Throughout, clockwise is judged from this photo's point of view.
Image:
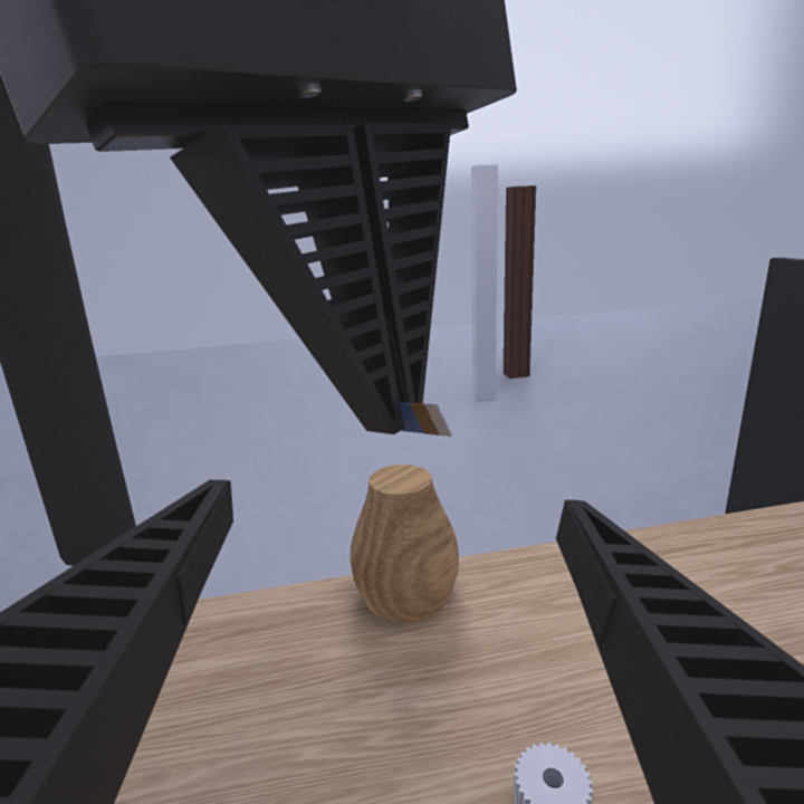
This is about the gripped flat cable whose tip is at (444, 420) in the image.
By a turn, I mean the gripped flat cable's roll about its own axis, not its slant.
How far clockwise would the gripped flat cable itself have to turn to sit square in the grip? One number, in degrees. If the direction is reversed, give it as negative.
17
